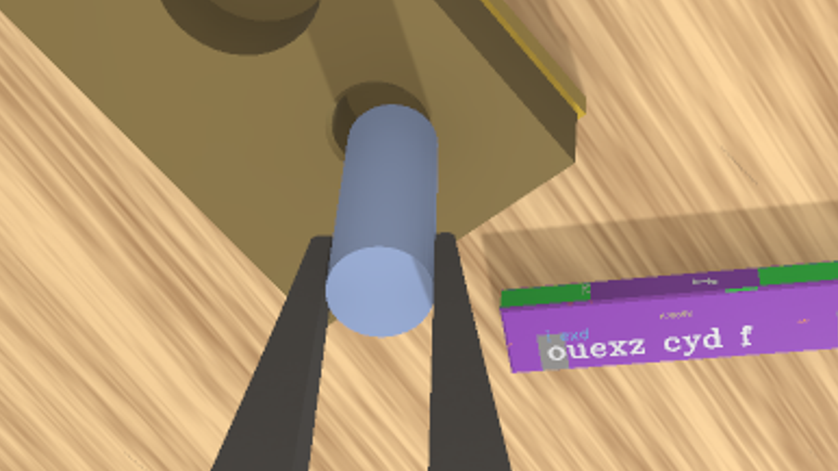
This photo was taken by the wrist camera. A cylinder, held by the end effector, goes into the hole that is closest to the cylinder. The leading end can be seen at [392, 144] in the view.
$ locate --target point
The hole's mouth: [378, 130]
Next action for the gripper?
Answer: Tilt the cylinder's tail end 6° left, pivoting on its leading end. Move the cylinder 3.1 mm left. Then push it straight in.
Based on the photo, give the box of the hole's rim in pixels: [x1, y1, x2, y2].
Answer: [330, 86, 426, 172]
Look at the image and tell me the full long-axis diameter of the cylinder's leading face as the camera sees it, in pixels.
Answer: 90
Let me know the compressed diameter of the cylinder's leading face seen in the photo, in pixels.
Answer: 79
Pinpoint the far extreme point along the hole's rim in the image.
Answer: [366, 170]
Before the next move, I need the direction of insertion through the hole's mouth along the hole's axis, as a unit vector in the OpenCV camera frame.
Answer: [0.10, -0.46, 0.88]
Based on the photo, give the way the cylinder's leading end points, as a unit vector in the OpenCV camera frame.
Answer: [0.00, -0.46, 0.89]
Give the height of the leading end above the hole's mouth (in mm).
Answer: 3.0
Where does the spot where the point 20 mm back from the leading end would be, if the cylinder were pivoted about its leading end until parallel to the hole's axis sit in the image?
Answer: [375, 203]
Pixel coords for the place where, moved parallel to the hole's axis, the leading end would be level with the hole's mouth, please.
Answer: [395, 136]
